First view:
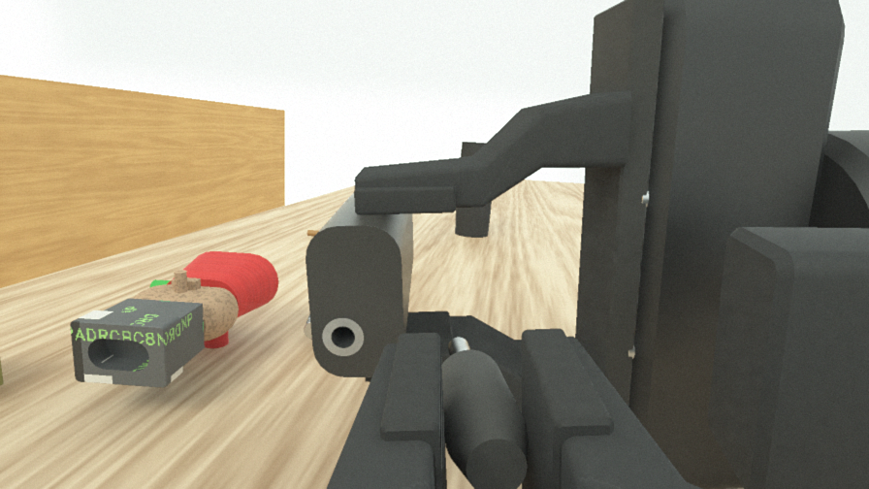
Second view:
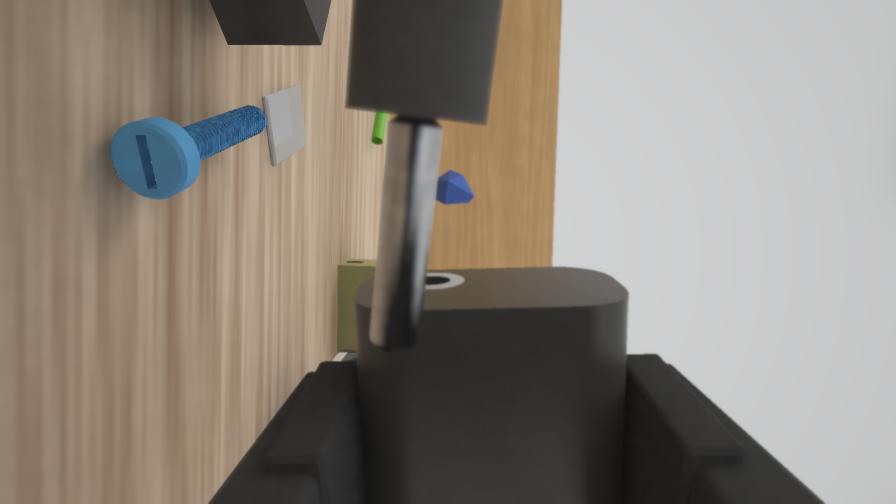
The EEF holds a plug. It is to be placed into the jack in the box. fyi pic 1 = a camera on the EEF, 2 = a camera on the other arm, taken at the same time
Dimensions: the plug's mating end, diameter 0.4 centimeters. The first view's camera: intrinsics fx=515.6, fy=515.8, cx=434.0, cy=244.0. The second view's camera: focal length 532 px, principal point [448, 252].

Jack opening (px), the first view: [343, 337]
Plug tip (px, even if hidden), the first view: [458, 346]
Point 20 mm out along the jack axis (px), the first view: [322, 392]
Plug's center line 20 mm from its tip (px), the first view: [470, 386]
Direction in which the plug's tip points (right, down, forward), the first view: [-0.05, -0.11, 0.99]
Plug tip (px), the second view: [393, 344]
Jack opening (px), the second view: [431, 280]
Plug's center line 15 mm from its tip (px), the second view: [412, 158]
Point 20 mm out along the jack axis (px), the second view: [425, 110]
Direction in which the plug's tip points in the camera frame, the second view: [-0.12, 0.96, 0.24]
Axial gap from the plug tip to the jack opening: 0 mm
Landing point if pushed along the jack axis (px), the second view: [394, 349]
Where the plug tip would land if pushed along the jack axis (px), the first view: [457, 345]
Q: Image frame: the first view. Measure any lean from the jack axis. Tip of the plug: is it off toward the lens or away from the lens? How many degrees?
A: Away from the lens, 9°
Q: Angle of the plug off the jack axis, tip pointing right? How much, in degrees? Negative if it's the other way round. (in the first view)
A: -1
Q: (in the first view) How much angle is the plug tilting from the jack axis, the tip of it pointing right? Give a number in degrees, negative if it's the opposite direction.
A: -1
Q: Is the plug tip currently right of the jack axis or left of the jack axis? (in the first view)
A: Right
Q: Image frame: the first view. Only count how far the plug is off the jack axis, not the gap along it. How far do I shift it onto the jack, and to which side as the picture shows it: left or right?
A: 22 mm to the left
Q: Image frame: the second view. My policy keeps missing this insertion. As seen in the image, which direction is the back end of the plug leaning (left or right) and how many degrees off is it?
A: Right, 8 degrees
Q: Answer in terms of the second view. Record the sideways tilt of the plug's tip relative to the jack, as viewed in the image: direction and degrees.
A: Left, 8°
